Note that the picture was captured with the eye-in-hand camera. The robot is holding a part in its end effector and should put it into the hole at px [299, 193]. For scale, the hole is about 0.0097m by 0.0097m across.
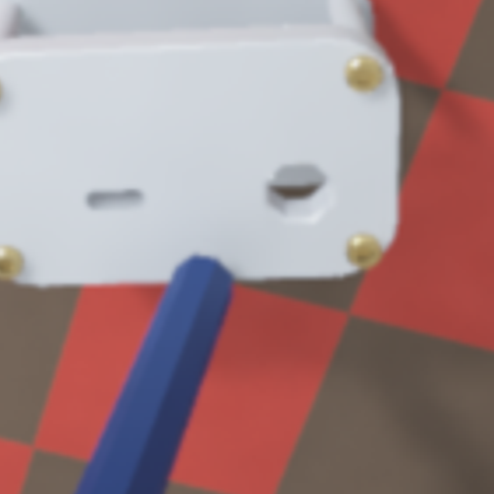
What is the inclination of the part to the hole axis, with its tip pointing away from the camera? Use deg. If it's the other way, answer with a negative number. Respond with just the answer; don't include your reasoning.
6
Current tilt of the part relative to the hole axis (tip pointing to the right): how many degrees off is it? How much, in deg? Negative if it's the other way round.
12
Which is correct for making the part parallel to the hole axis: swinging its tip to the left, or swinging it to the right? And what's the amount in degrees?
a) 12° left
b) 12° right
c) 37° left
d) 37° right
a
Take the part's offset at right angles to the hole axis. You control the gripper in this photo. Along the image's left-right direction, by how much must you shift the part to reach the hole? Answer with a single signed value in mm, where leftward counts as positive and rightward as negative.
-15.9 mm
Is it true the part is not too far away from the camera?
No
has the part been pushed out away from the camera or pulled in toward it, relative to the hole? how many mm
pushed out away from the camera, 13.8 mm
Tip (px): (204, 280)
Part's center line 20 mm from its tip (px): (175, 354)
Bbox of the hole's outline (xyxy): [267, 166, 330, 219]
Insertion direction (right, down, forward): [0.04, -0.37, 0.93]
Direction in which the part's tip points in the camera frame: [0.26, -0.29, 0.92]
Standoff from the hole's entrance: 2.2 mm
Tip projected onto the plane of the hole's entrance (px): (204, 272)
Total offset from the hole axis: 21.0 mm
